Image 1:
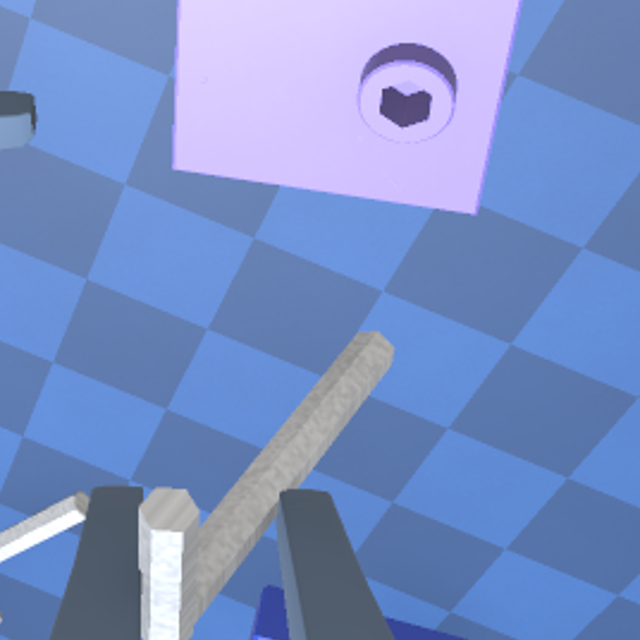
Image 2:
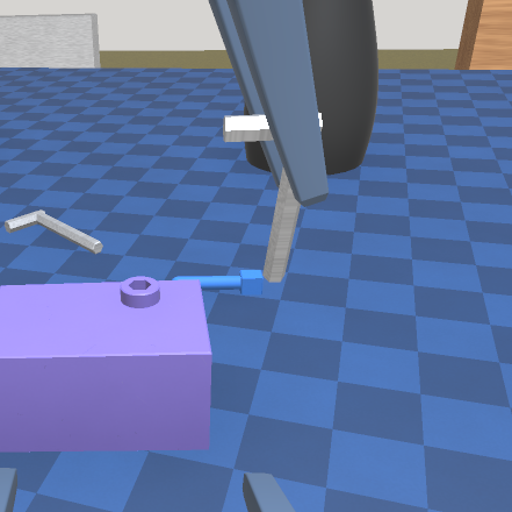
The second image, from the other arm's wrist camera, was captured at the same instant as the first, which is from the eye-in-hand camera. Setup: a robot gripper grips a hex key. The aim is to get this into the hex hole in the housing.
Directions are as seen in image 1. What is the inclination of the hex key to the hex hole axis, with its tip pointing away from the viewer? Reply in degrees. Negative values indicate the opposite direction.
0

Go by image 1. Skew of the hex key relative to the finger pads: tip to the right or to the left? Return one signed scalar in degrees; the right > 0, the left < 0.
34

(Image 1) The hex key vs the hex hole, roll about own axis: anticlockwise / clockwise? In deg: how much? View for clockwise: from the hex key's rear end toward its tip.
0 degrees

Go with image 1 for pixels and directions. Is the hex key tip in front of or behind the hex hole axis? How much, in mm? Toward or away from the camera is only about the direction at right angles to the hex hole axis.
41.4 mm behind

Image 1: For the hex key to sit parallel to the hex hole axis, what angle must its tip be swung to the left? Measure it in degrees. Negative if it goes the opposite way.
21

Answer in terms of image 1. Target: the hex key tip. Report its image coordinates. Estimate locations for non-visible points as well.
(376, 346)

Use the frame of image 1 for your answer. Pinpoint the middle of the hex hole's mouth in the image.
(405, 104)

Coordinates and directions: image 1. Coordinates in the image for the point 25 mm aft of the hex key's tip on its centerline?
(292, 453)

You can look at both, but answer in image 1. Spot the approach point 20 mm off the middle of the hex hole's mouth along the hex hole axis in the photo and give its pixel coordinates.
(393, 195)

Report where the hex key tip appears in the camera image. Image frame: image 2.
(273, 275)

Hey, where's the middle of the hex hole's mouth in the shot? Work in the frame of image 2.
(139, 285)

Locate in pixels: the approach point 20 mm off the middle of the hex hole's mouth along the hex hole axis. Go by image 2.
(137, 225)

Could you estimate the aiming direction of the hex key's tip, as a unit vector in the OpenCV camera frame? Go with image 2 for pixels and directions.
[0.07, 0.61, 0.79]

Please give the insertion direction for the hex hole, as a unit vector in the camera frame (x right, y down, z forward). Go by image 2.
[0.06, 0.86, 0.51]

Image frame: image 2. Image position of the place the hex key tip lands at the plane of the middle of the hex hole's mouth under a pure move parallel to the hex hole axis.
(273, 278)

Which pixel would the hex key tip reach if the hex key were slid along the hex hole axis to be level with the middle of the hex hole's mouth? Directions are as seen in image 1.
(377, 341)
